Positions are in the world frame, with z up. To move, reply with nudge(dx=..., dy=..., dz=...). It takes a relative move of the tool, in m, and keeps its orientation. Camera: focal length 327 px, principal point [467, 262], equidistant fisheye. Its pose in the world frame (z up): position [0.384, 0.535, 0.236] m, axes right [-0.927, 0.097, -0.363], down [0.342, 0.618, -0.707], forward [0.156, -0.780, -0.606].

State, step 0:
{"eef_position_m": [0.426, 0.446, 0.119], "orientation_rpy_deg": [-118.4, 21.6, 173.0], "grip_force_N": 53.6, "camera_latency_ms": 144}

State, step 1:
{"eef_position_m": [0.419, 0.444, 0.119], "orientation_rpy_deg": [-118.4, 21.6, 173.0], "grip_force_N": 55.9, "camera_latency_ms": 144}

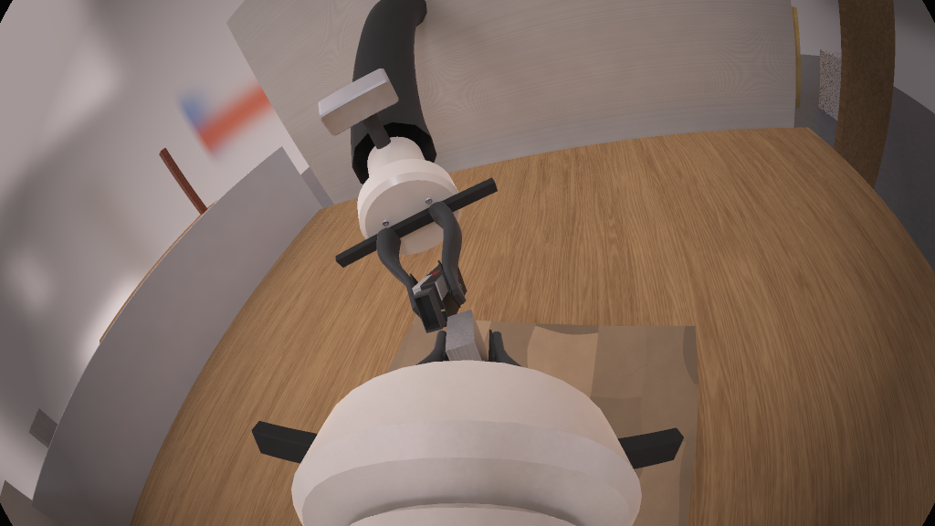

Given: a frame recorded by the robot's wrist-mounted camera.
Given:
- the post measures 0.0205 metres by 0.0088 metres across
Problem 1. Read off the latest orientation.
[-118.4, 21.6, 173.0]
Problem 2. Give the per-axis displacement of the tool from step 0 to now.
[-0.007, -0.002, 0.000]
